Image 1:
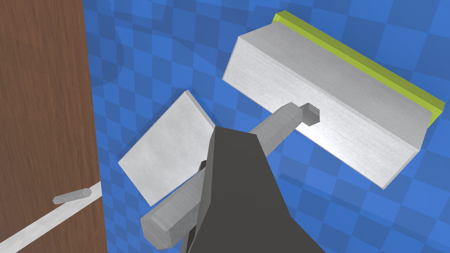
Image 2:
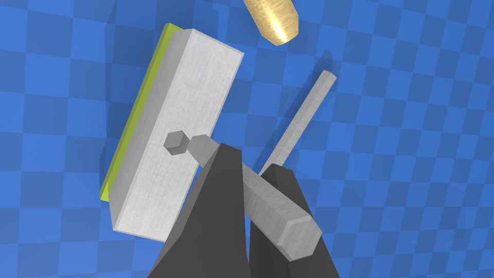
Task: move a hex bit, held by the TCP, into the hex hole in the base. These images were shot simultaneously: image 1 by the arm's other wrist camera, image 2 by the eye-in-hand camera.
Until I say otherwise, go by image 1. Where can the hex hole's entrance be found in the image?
[308, 114]

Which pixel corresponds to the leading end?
[292, 113]

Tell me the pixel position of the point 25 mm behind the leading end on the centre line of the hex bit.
[258, 143]

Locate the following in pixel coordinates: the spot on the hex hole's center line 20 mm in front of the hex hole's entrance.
[286, 135]

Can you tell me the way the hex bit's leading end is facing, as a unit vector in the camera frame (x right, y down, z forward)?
[0.54, -0.38, 0.75]

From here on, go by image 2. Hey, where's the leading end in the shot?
[199, 146]

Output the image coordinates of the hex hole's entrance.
[176, 143]

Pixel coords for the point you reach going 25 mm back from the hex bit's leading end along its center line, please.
[222, 167]

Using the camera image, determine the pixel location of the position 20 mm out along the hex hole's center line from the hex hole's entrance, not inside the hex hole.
[189, 157]

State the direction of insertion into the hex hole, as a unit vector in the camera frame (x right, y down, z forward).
[-0.36, -0.22, 0.91]

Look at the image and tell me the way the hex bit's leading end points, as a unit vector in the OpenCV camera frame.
[-0.36, -0.22, 0.91]

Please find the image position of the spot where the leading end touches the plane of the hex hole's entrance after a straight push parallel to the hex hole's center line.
[190, 138]

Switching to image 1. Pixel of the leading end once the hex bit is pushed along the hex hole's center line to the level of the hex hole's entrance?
[306, 101]

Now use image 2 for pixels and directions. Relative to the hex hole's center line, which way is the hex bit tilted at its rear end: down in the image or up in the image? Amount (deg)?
0°

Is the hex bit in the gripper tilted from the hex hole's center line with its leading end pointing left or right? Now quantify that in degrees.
0°

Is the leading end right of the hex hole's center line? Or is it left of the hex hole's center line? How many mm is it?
right, 5 mm

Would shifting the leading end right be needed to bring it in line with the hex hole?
no

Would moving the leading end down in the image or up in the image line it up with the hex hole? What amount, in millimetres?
down, 1 mm

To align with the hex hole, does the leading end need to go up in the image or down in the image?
down

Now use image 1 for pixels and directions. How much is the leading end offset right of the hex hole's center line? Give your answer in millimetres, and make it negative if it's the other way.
-2

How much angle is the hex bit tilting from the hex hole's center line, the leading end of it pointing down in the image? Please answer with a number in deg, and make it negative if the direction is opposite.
0

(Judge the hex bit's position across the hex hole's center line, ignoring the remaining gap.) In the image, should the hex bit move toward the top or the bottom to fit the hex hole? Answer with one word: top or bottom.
bottom

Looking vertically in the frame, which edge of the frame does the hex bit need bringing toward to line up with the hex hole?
The bottom edge
